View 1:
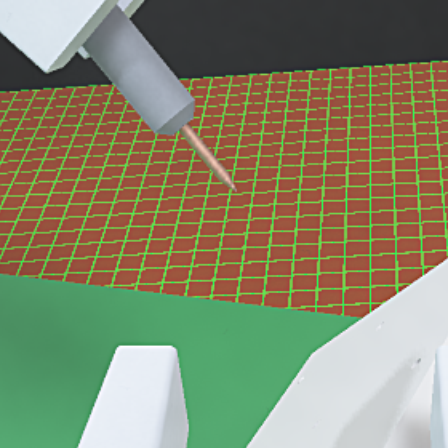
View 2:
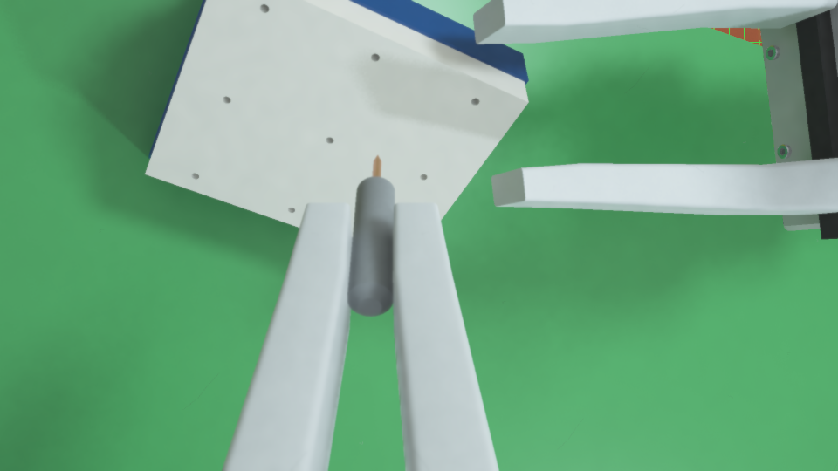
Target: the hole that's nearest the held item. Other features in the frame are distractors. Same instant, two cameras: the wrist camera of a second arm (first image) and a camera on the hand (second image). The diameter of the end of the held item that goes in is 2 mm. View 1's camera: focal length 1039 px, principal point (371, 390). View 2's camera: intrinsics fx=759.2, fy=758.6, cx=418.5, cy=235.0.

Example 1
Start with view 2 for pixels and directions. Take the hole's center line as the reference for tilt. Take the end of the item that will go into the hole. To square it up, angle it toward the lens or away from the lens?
Toward the lens
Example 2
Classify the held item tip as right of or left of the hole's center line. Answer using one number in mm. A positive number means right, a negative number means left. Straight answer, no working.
1.6
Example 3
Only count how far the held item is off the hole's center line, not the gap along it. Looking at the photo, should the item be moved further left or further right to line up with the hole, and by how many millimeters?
Further left, 1.6 mm
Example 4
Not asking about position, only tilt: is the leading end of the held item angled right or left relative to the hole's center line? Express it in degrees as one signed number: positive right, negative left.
0.6
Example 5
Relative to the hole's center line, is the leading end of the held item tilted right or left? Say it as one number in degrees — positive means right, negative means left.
0.6
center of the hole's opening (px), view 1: (415, 363)
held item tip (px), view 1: (236, 191)
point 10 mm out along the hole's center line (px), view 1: (376, 324)
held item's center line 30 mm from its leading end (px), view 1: (111, 40)
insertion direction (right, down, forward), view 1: [0.70, 0.67, 0.24]
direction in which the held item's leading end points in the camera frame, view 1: [0.62, 0.74, 0.27]
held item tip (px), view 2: (377, 155)
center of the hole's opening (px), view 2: (375, 57)
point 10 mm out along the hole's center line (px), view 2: (374, 77)
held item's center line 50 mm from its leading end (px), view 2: (370, 302)
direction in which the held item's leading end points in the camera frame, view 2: [-0.01, -0.62, 0.79]
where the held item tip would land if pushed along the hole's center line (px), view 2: (381, 57)
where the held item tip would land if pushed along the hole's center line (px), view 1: (415, 367)
